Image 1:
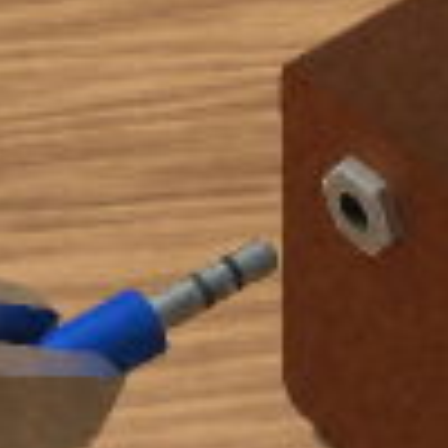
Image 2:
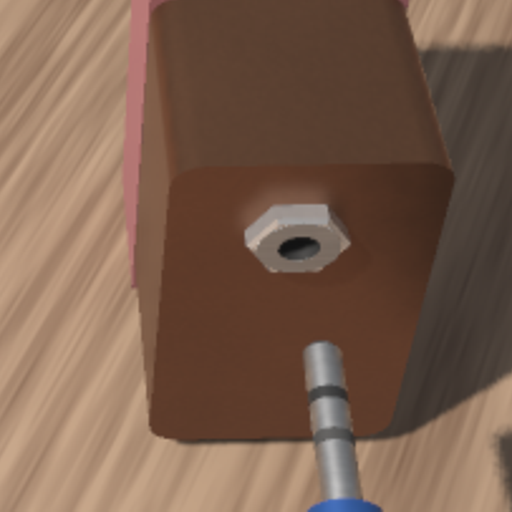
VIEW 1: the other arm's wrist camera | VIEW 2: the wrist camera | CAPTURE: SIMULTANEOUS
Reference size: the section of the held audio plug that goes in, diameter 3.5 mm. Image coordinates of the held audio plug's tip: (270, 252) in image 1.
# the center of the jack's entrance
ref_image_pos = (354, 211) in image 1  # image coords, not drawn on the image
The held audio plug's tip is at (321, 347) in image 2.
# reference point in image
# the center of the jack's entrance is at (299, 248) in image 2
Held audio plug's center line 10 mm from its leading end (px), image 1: (182, 301)
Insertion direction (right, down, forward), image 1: [0.73, -0.46, 0.51]
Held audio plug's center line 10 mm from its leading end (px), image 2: (337, 465)
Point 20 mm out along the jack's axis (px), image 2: (340, 469)
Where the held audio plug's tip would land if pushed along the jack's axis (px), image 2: (300, 239)
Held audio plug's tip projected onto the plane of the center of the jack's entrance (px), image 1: (354, 201)
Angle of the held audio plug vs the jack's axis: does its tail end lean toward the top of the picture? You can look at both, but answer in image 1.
Yes
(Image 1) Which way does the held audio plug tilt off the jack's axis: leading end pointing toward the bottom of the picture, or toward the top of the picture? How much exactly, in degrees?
2° down
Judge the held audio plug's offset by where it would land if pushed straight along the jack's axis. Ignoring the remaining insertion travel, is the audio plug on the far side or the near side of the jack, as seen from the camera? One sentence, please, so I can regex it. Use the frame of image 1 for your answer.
It is on the near side.
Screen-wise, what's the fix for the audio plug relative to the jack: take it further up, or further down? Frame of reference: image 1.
Take it further down on the screen.
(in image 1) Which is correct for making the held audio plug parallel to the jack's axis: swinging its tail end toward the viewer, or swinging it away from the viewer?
Toward
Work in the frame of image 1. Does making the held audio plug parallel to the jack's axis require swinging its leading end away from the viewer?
Yes
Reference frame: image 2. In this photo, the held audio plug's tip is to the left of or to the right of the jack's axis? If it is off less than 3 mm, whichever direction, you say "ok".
ok
